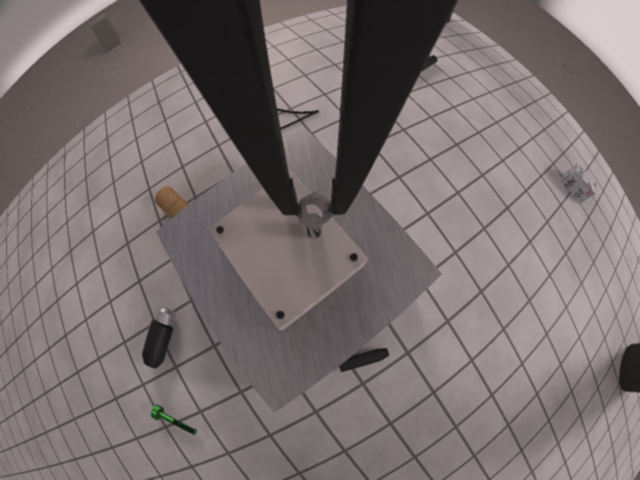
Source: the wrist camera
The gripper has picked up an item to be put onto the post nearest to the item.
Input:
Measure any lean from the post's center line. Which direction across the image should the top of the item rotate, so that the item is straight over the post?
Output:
Left
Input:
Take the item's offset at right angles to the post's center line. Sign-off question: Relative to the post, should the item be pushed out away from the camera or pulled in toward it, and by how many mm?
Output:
Out away from the camera, 2.6 mm
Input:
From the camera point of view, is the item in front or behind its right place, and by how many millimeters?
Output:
In front, 2.6 mm
